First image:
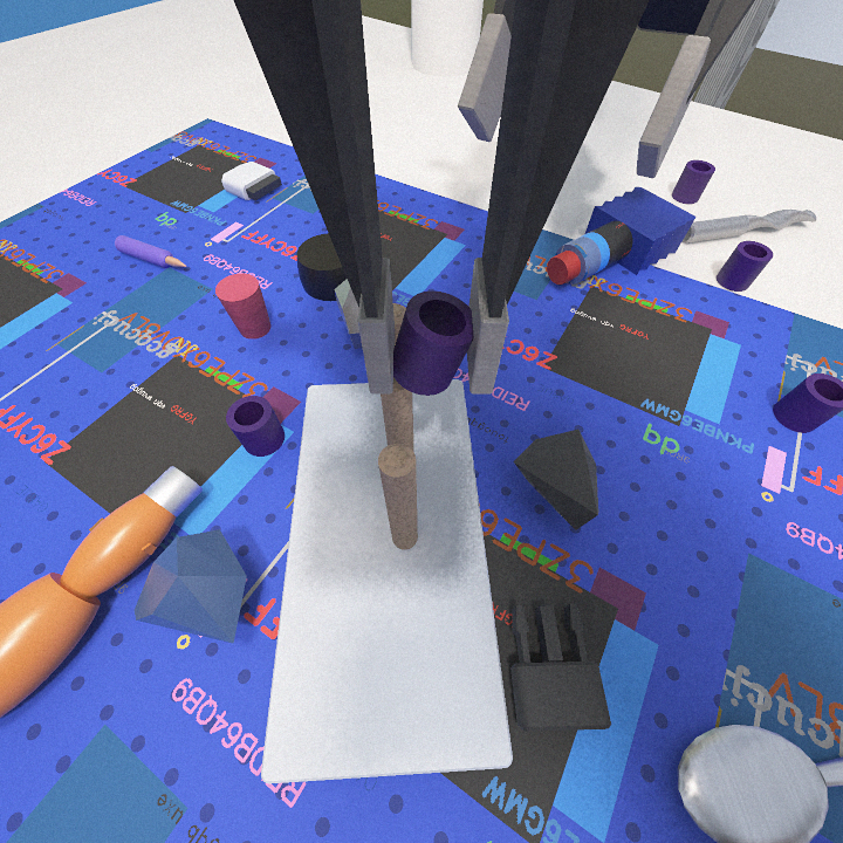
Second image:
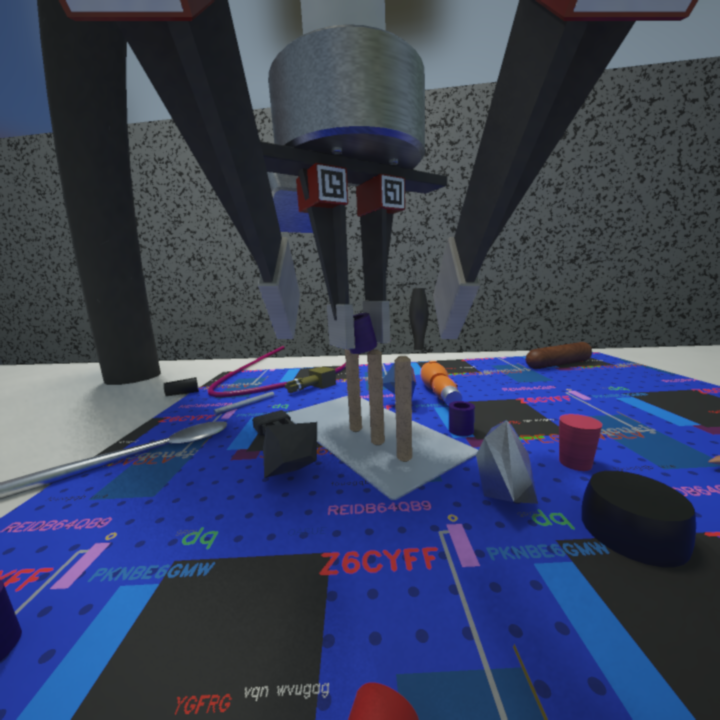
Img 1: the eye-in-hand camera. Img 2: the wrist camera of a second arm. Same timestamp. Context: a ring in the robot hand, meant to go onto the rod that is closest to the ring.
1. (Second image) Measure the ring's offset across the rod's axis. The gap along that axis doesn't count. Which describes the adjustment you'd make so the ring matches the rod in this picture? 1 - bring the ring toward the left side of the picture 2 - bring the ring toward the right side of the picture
2
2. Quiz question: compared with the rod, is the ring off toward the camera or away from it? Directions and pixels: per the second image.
Toward it
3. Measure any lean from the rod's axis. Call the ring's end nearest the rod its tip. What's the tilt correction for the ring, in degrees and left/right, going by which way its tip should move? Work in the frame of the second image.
13° left
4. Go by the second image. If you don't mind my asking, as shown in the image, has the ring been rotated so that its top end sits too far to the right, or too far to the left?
Its top end sits 13° too far to the left.
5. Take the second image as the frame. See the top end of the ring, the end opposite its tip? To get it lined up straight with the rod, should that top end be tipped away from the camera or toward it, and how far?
Away from the camera, 7 degrees.
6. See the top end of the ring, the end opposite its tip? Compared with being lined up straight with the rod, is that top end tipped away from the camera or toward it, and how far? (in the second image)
Toward the camera, 7 degrees.
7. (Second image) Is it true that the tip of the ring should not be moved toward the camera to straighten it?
No
